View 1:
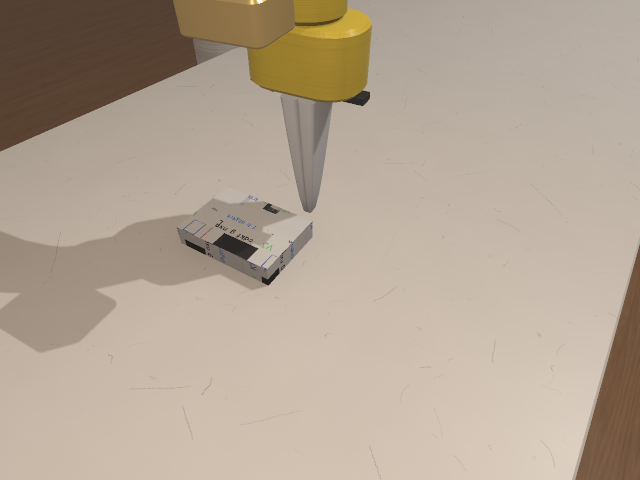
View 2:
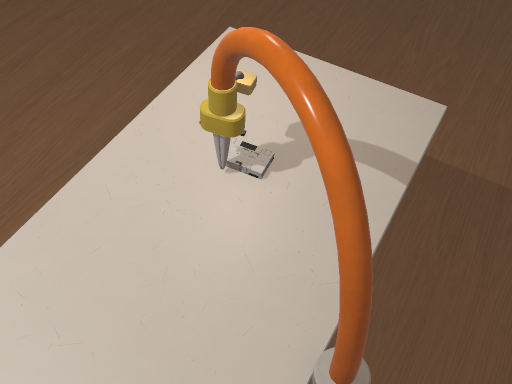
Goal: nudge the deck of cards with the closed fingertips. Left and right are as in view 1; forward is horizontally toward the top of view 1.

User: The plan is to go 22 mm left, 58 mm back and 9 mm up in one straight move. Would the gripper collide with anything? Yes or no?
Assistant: Yes
